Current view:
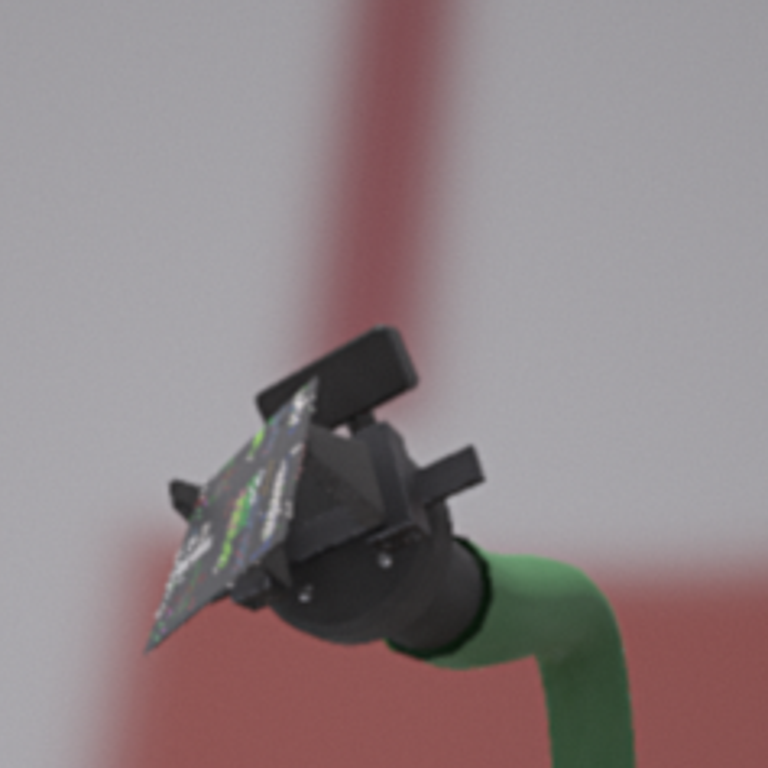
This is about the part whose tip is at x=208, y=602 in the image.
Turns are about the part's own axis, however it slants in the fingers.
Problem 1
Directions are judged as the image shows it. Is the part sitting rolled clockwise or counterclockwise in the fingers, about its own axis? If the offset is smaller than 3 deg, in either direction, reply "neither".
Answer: Counterclockwise

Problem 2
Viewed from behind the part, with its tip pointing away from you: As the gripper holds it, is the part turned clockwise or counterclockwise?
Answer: Clockwise

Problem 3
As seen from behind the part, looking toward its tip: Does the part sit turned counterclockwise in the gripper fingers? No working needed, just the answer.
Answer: No

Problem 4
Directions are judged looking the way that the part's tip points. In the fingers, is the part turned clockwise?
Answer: Yes
